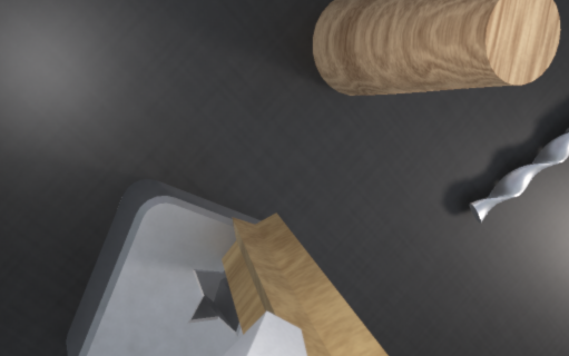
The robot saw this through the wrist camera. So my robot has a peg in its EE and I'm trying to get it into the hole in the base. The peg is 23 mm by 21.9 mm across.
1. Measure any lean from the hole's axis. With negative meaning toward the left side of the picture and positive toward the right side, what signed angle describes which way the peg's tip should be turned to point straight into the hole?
-11°

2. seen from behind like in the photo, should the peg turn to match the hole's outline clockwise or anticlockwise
anticlockwise

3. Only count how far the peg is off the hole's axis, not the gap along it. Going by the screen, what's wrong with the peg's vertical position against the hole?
It's high

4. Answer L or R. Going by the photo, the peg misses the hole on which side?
R

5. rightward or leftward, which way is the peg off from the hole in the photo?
rightward
